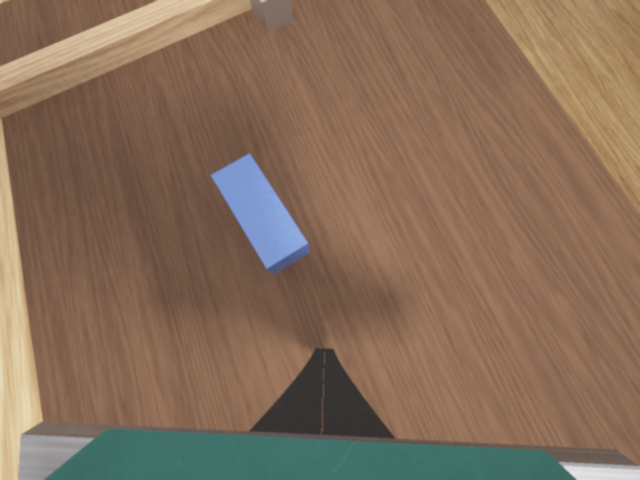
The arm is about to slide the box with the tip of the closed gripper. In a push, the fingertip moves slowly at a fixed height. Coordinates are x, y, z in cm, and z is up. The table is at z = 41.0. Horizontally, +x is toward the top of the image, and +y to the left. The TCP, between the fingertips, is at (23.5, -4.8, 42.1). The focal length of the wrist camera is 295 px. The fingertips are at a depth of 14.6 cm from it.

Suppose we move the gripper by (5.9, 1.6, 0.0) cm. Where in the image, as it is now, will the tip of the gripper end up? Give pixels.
(295, 240)

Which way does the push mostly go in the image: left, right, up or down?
up

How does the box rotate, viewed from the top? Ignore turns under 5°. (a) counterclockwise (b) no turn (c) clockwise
a

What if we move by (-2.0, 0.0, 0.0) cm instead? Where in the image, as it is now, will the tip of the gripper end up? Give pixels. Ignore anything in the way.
(324, 399)

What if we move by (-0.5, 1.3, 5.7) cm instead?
(282, 395)

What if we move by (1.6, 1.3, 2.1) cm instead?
(293, 323)
